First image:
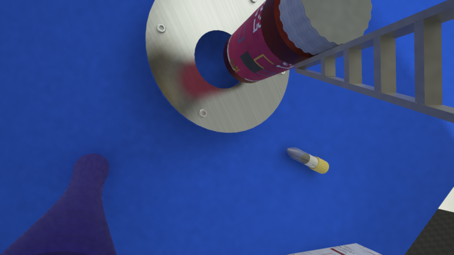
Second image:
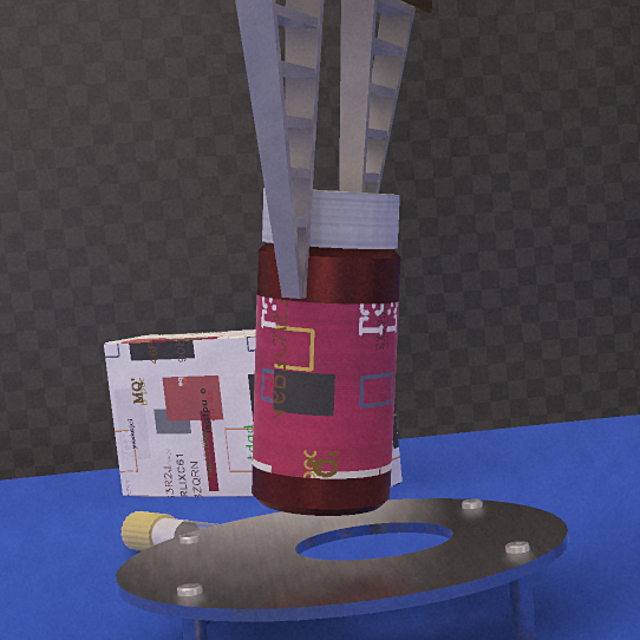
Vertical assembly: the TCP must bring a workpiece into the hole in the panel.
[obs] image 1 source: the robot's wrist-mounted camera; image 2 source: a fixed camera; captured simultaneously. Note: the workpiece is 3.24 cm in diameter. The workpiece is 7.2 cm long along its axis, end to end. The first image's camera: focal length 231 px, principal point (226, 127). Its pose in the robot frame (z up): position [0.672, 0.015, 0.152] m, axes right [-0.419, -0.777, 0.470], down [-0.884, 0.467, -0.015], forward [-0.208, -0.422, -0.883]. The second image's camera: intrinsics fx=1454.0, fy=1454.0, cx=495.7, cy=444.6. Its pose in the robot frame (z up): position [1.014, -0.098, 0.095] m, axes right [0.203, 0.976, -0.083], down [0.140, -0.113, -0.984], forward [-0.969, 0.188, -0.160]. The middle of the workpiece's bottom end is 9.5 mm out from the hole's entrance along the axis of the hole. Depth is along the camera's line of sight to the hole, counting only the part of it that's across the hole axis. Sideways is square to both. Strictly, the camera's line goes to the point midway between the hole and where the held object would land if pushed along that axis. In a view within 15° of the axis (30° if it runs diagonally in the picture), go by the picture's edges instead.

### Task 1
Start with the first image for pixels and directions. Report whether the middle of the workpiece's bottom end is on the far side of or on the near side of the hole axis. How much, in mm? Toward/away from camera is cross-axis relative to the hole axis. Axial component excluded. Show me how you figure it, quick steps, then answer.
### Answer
The first image: leading end at (246, 57), hole at (222, 59)
The second image: leading end at (320, 502), hole at (374, 540)
Let g be the gap along the axis, d the offset away from the first image's camera, and s the offset downward in the first image
s ≈ 6.5 mm
In the first image it looks 13.8 mm out along the axis: 0.52 g + 0.85 d - 0.03 s = 13.8
In the second image it looks 10.2 mm out along the axis: 0.98 g - 0.04 d + 0.21 s = 10.2
Solving: g = 9.5 mm, d = 10.7 mm
Final answer: 10.7 mm to the far side
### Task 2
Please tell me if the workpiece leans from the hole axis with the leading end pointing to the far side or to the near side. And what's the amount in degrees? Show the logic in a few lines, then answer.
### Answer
If it were straight, the workpiece would be seen about 37° from end-on
It's seen about 29° from end-on
Its rear end leans 37 - 29 = 8° to the near side, so its leading end points to the far side
Final answer: 8° to the far side
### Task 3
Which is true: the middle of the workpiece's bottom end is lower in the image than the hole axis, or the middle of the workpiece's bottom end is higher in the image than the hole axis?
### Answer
lower
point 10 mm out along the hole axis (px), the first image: (229, 54)
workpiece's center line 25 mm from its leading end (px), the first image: (266, 44)
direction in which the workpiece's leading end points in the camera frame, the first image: [-0.34, -0.01, 0.94]
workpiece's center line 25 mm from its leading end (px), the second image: (324, 397)
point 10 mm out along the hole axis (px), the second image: (370, 498)
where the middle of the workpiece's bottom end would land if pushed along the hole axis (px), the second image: (325, 541)
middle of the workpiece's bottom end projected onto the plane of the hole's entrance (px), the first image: (238, 61)
